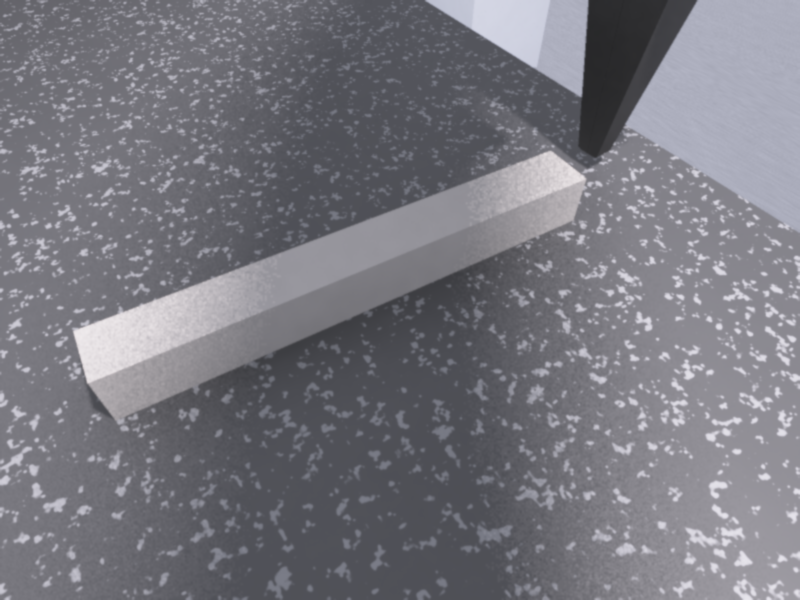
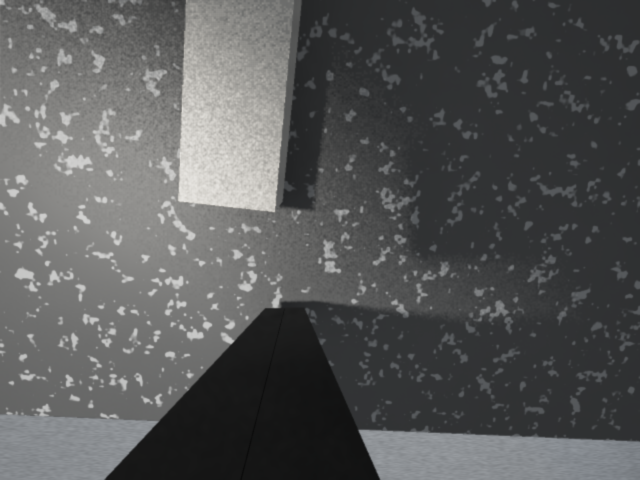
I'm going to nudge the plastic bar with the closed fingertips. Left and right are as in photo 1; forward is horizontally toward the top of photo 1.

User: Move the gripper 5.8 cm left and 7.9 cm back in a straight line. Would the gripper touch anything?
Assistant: Yes.
